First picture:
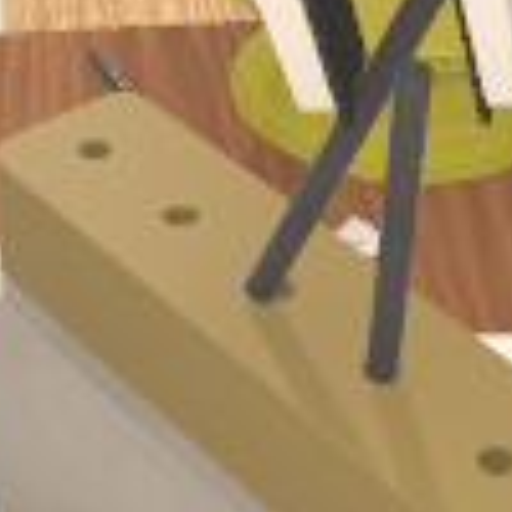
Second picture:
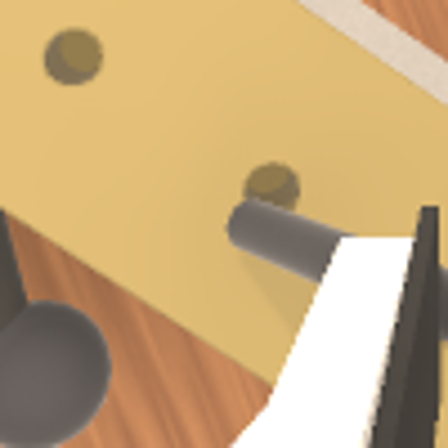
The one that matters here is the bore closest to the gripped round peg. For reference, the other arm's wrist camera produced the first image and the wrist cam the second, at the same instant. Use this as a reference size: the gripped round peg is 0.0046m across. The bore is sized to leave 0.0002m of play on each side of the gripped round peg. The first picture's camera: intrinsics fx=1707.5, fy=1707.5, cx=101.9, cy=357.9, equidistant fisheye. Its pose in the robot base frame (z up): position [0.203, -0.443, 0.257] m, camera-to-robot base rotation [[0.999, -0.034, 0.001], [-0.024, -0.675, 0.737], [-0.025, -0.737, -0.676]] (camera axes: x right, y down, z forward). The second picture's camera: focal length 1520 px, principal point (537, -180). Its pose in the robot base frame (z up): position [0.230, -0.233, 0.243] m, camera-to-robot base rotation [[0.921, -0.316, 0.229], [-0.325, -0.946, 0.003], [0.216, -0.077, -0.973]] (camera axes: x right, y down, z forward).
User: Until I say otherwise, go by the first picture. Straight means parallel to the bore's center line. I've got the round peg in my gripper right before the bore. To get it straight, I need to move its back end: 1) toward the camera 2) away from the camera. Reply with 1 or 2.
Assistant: 2
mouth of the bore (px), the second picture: (272, 192)
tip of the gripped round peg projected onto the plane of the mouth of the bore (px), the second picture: (249, 223)
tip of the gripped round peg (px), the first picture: (258, 292)
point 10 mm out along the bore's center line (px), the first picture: (279, 233)

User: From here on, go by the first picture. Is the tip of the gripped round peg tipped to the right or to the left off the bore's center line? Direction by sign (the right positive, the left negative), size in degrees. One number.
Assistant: -20
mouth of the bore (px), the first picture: (276, 288)
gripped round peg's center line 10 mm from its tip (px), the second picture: (295, 243)

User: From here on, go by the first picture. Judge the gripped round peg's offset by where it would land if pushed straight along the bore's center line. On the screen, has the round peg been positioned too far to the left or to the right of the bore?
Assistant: It has been positioned too far to the left.
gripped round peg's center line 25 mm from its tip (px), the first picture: (328, 169)
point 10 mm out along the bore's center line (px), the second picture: (277, 211)
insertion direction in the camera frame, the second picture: [-0.22, 0.08, 0.97]
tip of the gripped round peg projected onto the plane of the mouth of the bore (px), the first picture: (258, 297)
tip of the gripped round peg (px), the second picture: (250, 224)

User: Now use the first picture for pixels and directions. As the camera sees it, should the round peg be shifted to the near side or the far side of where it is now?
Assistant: the far side

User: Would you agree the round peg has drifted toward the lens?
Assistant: Yes
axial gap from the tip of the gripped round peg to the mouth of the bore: 1 mm

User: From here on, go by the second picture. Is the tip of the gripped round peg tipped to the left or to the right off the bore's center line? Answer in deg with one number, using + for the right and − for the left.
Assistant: -20

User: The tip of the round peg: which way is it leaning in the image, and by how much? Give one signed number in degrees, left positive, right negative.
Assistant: 20°
